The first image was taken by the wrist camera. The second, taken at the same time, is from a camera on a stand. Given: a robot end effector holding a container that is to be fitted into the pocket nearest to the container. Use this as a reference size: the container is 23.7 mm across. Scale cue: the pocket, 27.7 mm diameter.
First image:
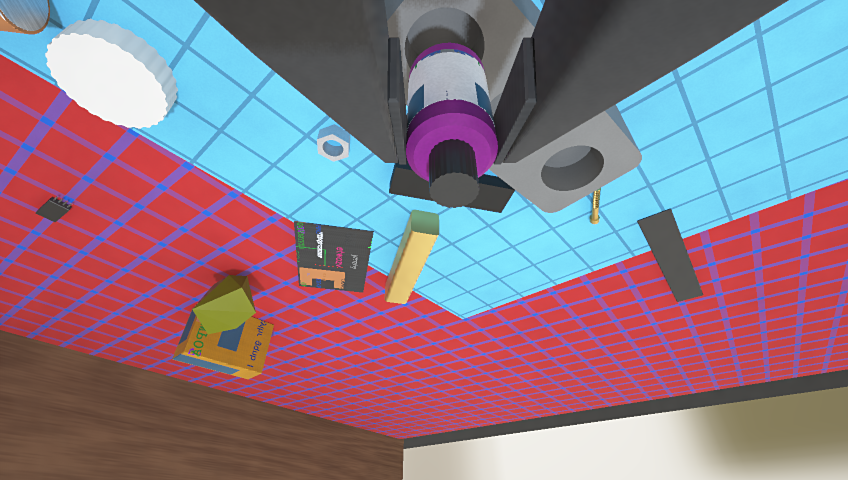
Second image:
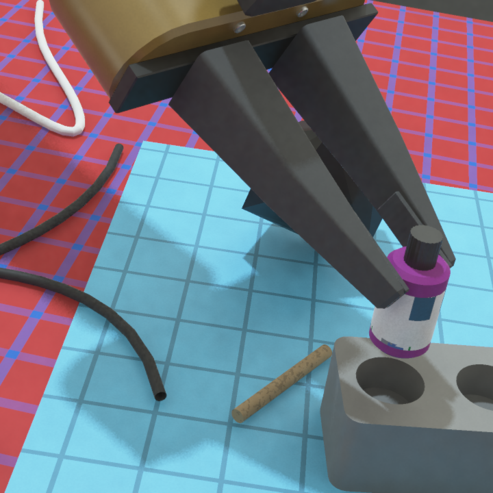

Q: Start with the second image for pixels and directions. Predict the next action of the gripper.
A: It's lined up and straight, so push it straight in.
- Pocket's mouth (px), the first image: (444, 50)
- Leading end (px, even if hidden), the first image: (446, 77)
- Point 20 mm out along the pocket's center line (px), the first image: (446, 81)
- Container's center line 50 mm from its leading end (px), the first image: (454, 190)
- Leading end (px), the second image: (398, 341)
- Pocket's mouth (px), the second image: (390, 380)
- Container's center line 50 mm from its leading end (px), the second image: (426, 234)
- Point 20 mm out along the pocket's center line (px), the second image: (400, 341)
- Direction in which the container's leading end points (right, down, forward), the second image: [-0.12, 0.82, 0.56]
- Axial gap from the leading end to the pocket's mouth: 19.2 mm
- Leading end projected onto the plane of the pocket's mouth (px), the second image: (388, 378)
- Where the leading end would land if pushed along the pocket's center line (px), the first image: (444, 47)
